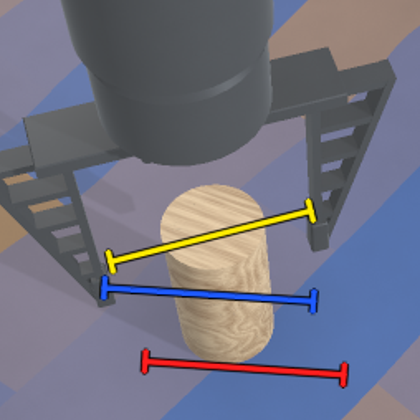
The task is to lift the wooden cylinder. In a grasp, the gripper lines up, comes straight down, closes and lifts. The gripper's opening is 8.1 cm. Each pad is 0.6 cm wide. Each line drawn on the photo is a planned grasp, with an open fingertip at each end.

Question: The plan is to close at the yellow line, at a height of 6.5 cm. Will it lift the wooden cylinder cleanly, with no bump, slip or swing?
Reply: Yes.
